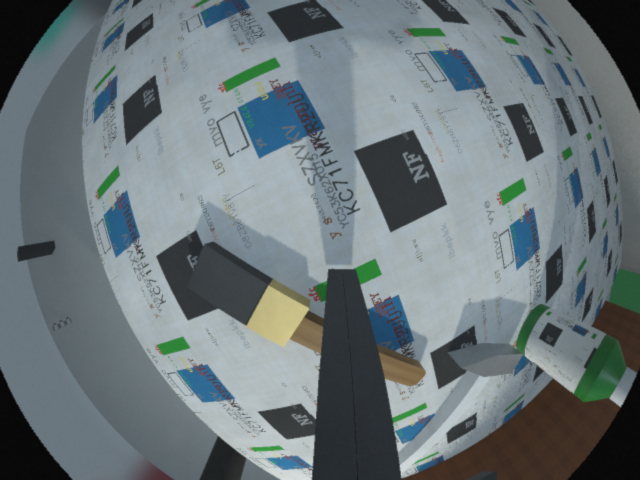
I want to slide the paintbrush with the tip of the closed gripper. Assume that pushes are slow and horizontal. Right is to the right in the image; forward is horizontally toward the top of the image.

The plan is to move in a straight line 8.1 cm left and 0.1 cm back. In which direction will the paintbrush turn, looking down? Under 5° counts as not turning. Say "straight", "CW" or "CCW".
CCW

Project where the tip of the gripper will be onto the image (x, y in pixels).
(207, 274)

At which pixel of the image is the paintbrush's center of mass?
(304, 327)

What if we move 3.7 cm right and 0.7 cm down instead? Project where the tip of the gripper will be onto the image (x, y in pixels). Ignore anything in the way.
(398, 270)

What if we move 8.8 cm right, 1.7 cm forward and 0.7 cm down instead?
(465, 242)

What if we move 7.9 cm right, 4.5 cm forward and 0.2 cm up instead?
(464, 199)

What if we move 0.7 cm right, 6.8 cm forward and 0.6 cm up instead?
(356, 150)

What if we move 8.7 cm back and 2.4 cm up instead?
(338, 412)
